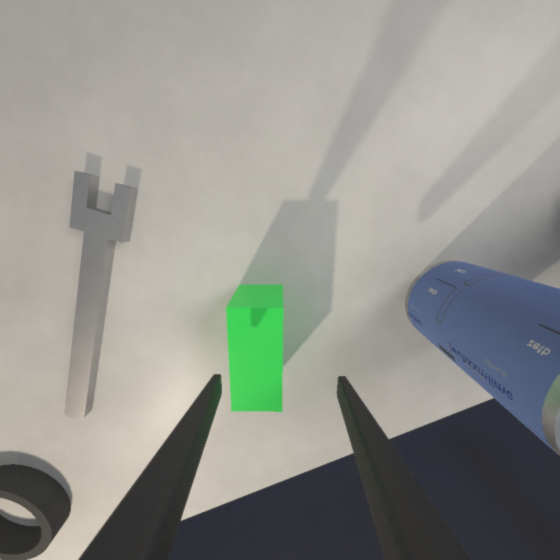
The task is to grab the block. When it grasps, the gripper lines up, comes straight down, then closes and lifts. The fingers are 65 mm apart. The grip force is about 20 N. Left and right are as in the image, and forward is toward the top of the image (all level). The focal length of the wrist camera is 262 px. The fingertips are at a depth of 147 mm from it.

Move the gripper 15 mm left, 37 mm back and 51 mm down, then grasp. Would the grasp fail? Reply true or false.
false

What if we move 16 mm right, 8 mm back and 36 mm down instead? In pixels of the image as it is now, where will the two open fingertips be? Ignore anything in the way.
(256, 360) and (349, 362)

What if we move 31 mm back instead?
(224, 428) and (334, 430)

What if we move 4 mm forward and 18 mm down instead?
(227, 359) and (331, 361)

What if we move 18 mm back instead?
(223, 410) and (335, 412)

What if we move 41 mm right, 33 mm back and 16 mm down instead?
(293, 411) and (392, 412)

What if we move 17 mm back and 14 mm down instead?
(228, 392) and (331, 394)

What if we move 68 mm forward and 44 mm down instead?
(230, 251) and (329, 252)

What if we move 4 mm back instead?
(222, 390) and (336, 392)
